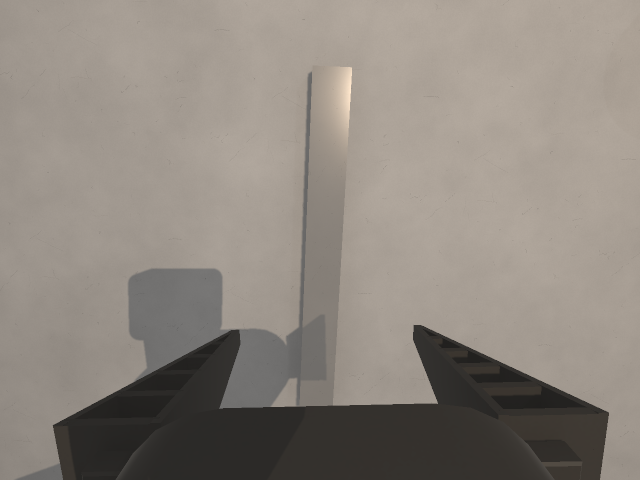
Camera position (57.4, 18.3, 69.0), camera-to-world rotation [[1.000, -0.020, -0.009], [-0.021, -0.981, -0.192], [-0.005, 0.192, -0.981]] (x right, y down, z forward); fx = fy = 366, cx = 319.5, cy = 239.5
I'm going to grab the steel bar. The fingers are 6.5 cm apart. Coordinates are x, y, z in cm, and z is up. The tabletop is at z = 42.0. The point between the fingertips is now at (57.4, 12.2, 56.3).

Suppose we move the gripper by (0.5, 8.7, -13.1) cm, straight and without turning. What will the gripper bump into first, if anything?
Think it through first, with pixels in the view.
Path of the gripper's tip: (326, 334) to (329, 129)
Height above the table: 14.3 cm to 1.1 cm
Nothing is in the way.
Answer: Nothing
